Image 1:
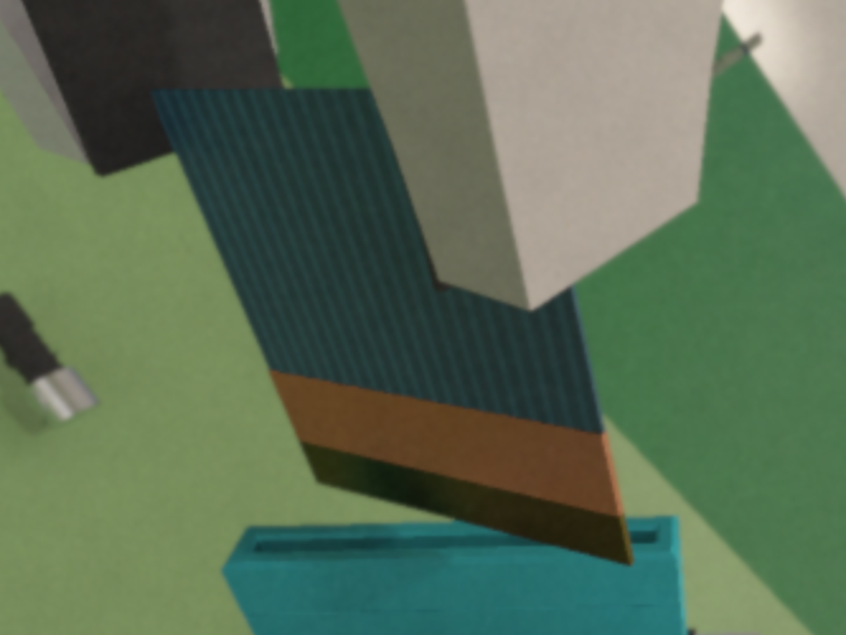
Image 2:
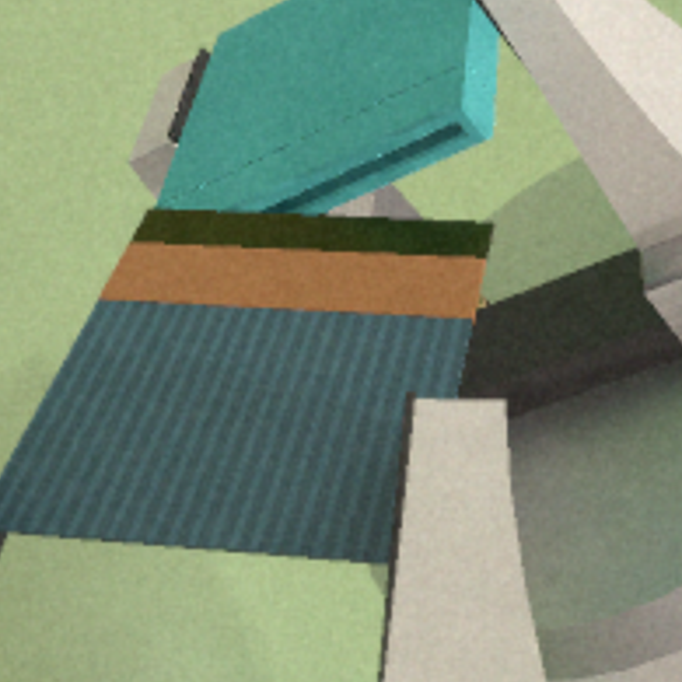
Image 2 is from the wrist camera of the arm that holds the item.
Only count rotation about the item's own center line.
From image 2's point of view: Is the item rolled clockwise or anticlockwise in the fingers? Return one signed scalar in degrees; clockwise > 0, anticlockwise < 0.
-5
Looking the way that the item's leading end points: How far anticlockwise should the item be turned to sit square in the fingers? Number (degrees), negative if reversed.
-5
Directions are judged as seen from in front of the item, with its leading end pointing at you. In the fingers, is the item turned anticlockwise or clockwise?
Clockwise
